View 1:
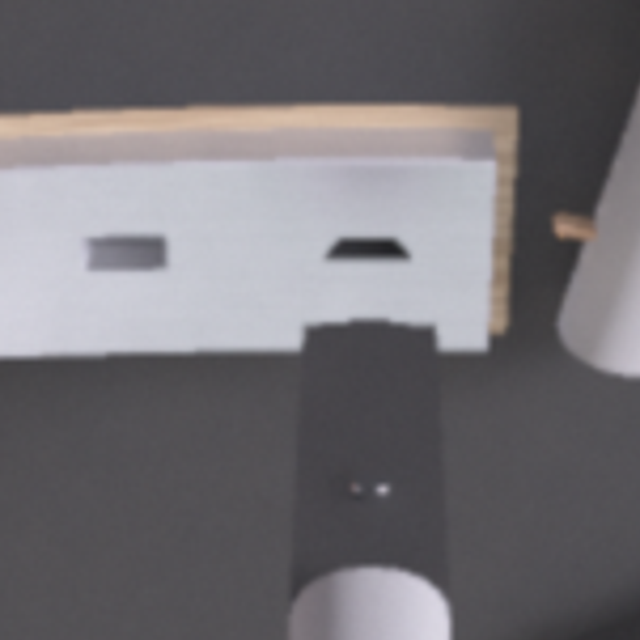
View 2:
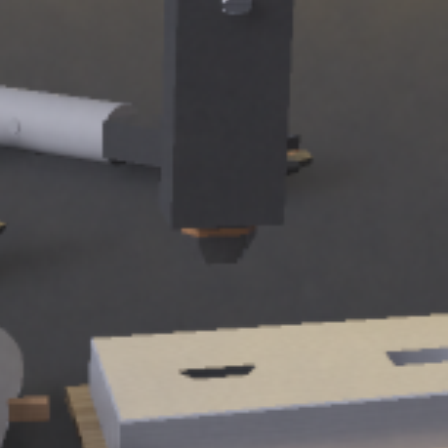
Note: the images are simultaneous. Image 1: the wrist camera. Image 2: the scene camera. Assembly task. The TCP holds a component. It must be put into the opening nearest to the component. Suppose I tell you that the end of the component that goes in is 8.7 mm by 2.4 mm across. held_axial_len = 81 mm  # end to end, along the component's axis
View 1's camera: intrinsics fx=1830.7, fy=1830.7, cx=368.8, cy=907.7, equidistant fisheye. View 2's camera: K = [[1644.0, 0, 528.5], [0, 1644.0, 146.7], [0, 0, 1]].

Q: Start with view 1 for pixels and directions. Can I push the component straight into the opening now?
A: Yes. It's lined up and straight, so push it straight in.
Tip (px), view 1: [370, 323]
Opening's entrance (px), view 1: [367, 249]
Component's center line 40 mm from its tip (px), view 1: [369, 587]
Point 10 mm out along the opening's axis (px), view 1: [367, 300]
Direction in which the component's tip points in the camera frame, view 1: [0.00, -0.79, 0.61]
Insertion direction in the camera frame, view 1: [0.00, -0.79, 0.61]
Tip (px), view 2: [220, 261]
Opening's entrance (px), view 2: [218, 372]
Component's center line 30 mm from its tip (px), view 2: [228, 12]
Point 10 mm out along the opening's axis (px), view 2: [221, 294]
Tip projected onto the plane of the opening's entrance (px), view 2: [216, 372]
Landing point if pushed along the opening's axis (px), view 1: [369, 250]
